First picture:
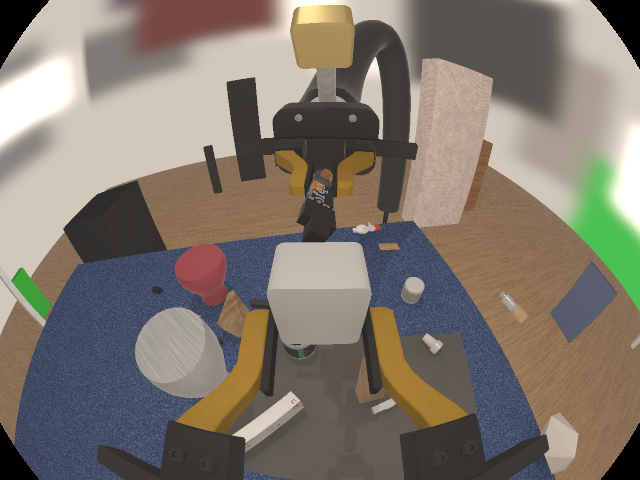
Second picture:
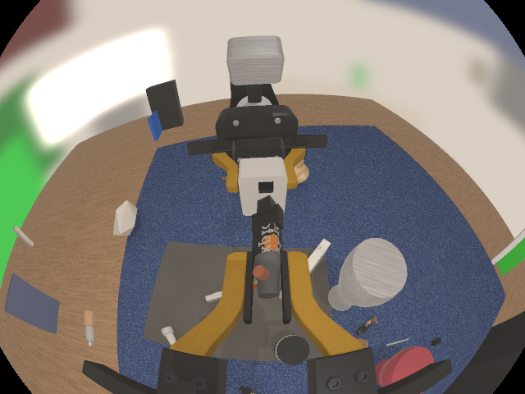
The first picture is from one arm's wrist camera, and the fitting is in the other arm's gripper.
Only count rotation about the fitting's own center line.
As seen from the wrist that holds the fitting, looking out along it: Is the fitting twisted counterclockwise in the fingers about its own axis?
Yes

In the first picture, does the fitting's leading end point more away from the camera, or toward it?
Toward

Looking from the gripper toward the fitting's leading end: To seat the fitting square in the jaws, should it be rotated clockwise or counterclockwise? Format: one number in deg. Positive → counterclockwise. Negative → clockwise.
-30.5

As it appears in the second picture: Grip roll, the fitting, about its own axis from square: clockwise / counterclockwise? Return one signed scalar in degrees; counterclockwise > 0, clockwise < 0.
+30.5
